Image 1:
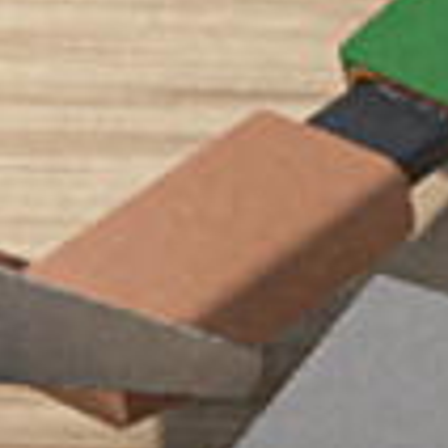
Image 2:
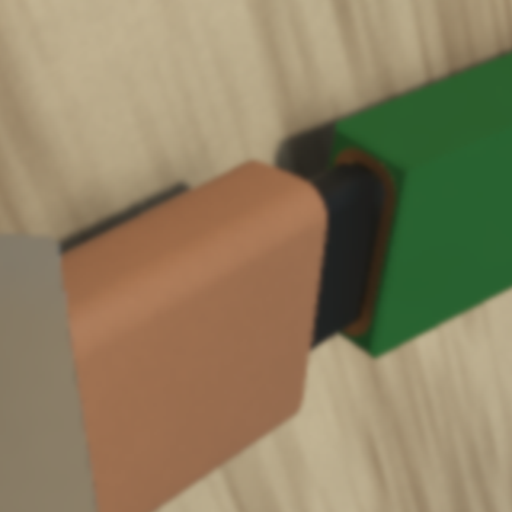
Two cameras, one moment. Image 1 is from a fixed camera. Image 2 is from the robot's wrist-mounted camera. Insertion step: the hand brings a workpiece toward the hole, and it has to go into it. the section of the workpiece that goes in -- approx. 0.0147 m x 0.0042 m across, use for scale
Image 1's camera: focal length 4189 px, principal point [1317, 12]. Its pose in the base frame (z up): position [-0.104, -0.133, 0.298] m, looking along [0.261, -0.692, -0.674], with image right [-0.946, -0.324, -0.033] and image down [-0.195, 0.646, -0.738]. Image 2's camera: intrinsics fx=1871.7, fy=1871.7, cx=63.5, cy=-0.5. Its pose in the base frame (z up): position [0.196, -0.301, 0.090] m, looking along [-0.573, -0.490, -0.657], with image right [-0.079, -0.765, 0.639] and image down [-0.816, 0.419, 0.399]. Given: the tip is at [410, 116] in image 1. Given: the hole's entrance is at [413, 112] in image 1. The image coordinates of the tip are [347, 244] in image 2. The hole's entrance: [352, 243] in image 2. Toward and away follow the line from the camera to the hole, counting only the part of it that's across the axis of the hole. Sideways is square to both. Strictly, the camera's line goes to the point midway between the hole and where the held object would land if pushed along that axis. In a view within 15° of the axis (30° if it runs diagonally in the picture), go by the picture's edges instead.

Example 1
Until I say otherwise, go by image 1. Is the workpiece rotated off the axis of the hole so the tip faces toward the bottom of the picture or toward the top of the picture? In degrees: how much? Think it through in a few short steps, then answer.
Tip at [410, 116]
30 mm back along its center line: [190, 273]
If it were straight, that would be at [204, 305]
The difference has a component of 32.7 px toward the top of the picture
At about 10.59 px/mm, that's 32.7 / 10.59 = 3.1 mm
Its tail end leans asin(3.1 / 30) = 6° that way, so its tip points toward the bottom of the picture
=> down, 6°

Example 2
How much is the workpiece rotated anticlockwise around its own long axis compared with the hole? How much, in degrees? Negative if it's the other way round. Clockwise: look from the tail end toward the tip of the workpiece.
+4

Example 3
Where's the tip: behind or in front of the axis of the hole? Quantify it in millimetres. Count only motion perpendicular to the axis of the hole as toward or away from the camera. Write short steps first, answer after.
Image 1: tip at [410, 116], hole at [413, 112]
Image 2: tip at [347, 244], hole at [352, 243]
Let g be the gap along the axis, d the offset away from image 1's camera, and s the offset downward in image 1
s ≈ 0.1 mm
In image 1 it looks 0.5 mm out along the axis: 0.88 g + 0.48 d = 0.5
In image 2 it looks -0.1 mm across the axis (down is positive): -1.0 d + 0.04 s = -0.1
Solving: g = 0.5 mm, d = 0.1 mm
=> behind, 0.1 mm

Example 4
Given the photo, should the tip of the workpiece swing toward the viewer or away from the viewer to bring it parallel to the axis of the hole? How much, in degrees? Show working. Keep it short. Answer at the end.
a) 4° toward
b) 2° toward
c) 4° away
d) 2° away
Tip at [410, 116]
30 mm back along its center line: [190, 273]
If it were straight, that would be at [204, 305]
The difference has a component of 10.3 px toward the viewer
At about 4.56 px/mm, that's 10.3 / 4.56 = 2.3 mm
Its tail end leans asin(2.3 / 30) = 4° that way, so its tip points away from the viewer
=> a
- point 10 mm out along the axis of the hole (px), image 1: [347, 173]
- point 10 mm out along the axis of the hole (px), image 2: [268, 282]
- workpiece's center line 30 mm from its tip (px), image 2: [107, 386]
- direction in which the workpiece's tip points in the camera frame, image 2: [0.68, -0.25, 0.69]
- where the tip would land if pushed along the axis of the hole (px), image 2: [351, 242]
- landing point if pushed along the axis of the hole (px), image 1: [414, 113]
